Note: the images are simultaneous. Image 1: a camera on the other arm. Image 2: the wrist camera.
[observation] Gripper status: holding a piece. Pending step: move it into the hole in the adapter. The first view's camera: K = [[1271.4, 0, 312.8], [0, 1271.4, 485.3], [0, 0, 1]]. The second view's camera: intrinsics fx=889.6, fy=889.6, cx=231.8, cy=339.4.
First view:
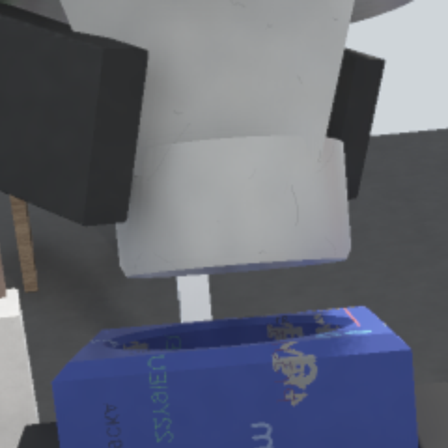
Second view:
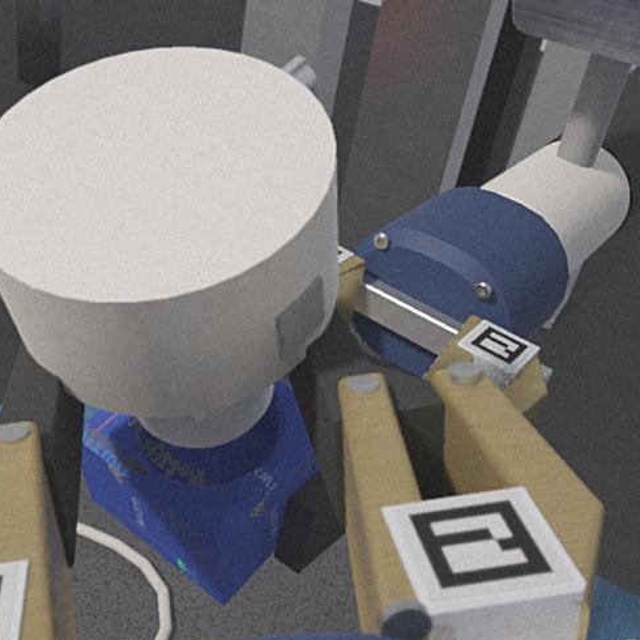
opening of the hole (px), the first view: [229, 331]
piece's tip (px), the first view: [237, 268]
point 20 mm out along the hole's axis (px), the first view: [214, 177]
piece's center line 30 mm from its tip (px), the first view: [215, 31]
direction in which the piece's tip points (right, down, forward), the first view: [0.08, 0.99, 0.14]
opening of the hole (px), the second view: [207, 420]
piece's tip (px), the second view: [202, 389]
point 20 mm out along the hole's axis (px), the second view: [200, 361]
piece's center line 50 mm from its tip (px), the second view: [162, 219]
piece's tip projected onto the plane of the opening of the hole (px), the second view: [205, 412]
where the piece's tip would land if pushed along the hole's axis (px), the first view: [243, 331]
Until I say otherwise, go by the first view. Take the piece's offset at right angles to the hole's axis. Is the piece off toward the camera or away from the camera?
toward the camera
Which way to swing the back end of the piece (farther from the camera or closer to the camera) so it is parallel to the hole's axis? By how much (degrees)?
closer, 5°
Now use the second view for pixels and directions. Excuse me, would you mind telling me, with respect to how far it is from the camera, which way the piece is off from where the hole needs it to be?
Too far from the camera
